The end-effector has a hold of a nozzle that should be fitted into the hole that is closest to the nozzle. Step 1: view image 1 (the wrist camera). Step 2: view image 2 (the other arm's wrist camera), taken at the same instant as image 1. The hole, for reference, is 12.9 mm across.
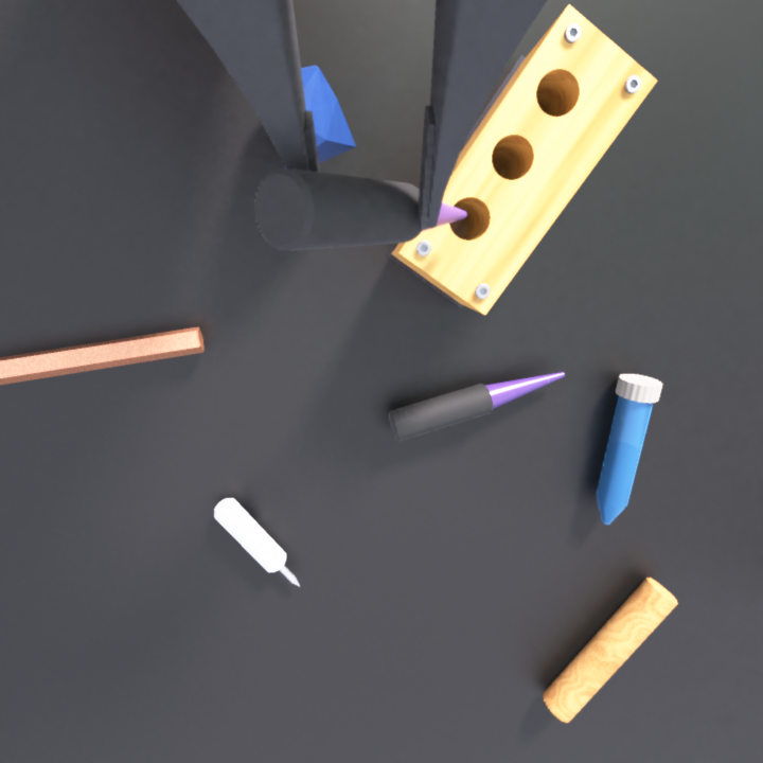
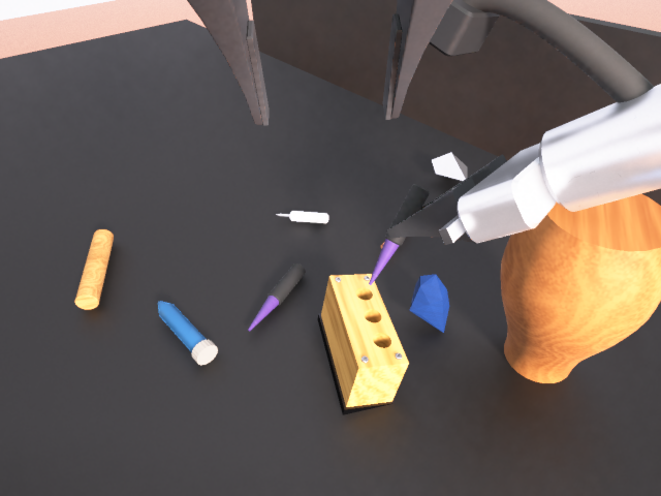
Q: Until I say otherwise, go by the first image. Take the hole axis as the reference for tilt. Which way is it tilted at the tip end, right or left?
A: right

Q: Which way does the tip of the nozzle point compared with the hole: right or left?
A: Right

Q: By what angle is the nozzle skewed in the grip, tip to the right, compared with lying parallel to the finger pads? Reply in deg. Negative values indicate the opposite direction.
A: 34

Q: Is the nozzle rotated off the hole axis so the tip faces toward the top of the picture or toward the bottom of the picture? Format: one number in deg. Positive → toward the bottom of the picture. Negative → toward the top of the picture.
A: -3

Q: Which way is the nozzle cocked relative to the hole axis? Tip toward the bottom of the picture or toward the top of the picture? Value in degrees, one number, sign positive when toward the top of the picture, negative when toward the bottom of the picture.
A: 3

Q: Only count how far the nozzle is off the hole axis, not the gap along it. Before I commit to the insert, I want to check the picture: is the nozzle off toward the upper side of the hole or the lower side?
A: It's off toward the upper side in the picture.

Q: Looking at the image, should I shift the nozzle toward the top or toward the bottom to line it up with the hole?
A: Shift it toward the bottom of the image.

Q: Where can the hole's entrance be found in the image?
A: (469, 218)

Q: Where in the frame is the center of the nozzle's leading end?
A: (463, 214)

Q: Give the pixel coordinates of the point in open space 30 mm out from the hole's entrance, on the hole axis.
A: (493, 210)

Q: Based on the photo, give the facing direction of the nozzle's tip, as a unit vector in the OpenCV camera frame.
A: [0.53, -0.25, 0.81]

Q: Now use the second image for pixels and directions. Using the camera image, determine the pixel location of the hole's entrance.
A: (364, 293)

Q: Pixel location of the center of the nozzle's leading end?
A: (369, 284)

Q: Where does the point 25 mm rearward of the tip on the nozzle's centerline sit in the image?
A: (385, 254)

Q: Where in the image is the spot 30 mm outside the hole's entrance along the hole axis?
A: (372, 263)

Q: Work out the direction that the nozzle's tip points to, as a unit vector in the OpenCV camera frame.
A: [-0.45, 0.88, 0.14]

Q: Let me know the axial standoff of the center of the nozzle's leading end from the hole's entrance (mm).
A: 7.8

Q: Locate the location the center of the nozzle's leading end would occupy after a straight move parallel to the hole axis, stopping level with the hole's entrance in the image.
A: (367, 292)

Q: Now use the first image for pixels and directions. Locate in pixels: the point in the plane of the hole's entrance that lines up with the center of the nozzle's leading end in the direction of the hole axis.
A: (458, 216)

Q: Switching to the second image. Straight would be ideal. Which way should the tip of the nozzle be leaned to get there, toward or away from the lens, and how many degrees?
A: Away from the lens, 32°

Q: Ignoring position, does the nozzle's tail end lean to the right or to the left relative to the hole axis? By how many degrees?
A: 12 deg right
